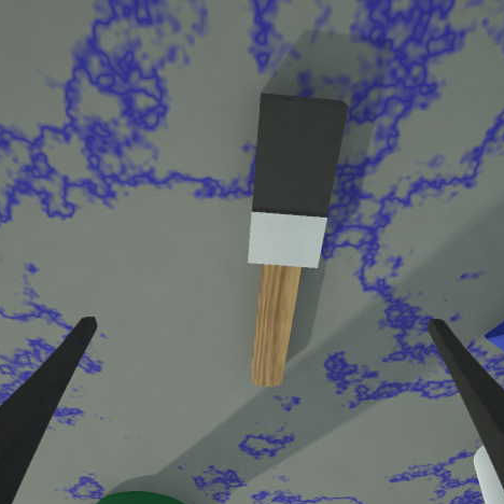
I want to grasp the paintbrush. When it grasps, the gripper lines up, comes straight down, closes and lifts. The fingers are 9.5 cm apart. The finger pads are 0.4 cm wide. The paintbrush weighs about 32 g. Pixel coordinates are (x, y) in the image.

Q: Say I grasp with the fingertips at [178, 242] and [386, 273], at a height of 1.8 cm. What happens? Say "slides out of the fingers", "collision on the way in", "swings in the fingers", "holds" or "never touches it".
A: never touches it
